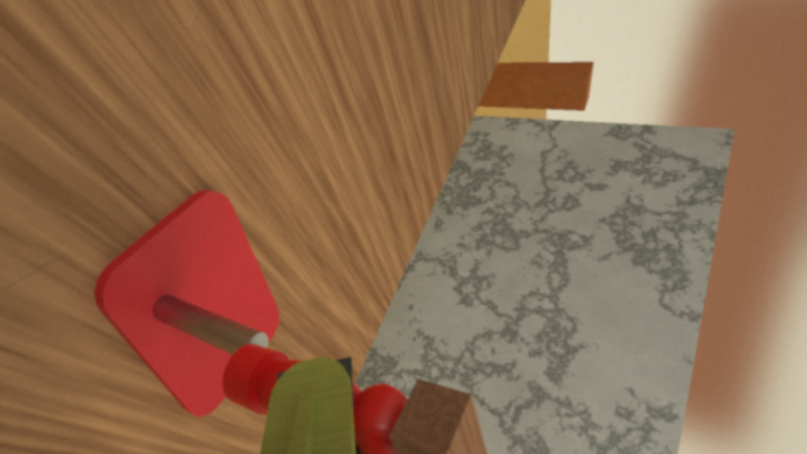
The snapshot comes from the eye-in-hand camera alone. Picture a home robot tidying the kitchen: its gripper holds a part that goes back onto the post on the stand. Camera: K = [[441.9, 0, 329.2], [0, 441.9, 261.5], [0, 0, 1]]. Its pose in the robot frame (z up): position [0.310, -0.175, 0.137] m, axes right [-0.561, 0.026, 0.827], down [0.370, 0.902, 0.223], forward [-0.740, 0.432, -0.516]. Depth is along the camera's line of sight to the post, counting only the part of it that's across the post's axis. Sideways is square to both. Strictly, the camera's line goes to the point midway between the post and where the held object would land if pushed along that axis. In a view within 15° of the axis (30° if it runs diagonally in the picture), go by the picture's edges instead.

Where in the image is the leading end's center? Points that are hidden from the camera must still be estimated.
x=246, y=373
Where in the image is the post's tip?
x=257, y=348
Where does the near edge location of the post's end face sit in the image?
x=248, y=343
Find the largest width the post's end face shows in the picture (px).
33 px
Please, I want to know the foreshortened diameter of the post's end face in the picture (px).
19 px
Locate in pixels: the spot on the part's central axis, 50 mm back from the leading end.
x=386, y=427
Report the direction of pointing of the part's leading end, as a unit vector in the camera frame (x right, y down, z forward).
[-0.79, -0.11, 0.61]
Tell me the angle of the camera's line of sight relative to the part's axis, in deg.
46 deg
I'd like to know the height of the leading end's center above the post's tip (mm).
1.5 mm
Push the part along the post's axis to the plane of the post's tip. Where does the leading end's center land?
x=242, y=371
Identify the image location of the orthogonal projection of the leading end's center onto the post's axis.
x=261, y=349
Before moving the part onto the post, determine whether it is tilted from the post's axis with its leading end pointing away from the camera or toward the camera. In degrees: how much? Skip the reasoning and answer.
Away, 8 deg
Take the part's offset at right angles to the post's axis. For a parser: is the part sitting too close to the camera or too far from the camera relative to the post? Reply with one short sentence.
It is too close to the camera.
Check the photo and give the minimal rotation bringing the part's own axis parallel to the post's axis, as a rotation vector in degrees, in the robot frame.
[-8, -3, 0]
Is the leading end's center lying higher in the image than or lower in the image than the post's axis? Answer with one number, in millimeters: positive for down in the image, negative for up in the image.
8.3
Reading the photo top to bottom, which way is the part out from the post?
Toward the bottom
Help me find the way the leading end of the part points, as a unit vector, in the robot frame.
[-0.05, 0.15, -0.99]
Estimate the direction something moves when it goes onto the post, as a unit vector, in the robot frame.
[0.00, 0.00, -1.00]
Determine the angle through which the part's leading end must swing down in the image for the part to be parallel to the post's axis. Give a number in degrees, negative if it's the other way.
-4
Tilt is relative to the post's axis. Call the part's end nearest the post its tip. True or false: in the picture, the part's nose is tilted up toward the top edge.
False
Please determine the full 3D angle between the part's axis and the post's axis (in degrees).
9 deg
